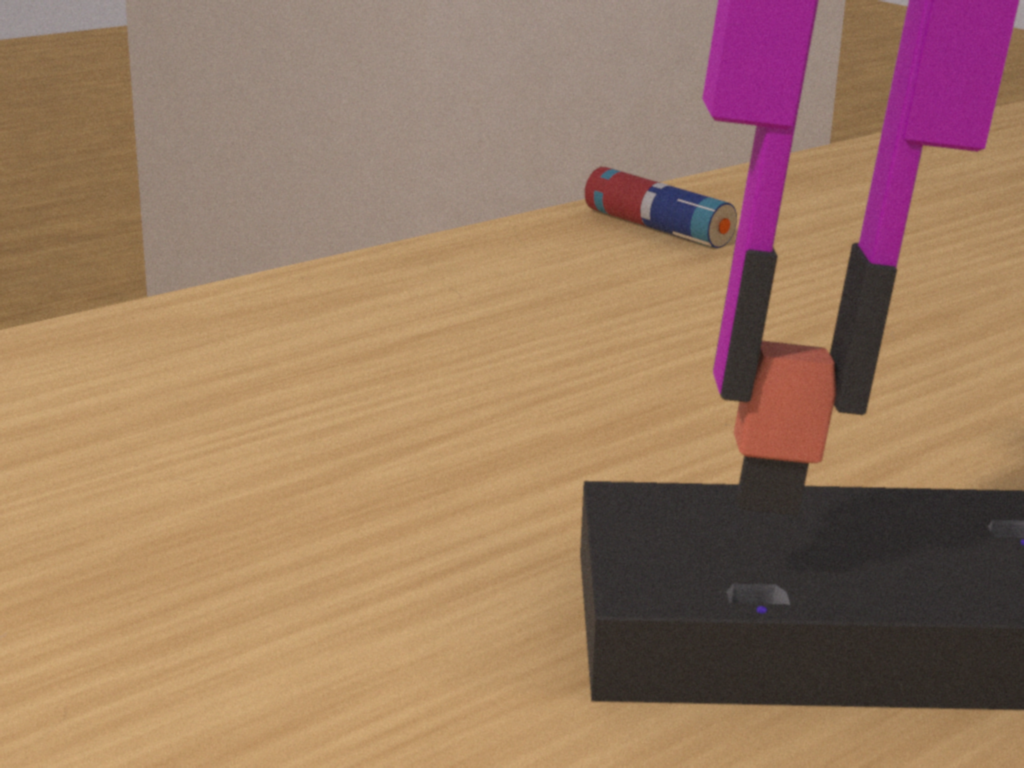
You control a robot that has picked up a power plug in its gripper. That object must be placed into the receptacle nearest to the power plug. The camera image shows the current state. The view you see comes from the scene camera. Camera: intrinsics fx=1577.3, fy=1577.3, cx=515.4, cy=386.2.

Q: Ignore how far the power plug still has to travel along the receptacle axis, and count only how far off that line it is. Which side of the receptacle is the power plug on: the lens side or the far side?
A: the far side

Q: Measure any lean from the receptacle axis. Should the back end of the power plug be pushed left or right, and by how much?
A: Left, 5°

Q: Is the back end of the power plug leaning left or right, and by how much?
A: Right, 5°

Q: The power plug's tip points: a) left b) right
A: a

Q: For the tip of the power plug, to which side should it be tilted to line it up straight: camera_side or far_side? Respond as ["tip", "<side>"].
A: ["tip", "far_side"]

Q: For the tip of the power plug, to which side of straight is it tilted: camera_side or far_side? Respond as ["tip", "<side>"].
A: ["tip", "camera_side"]
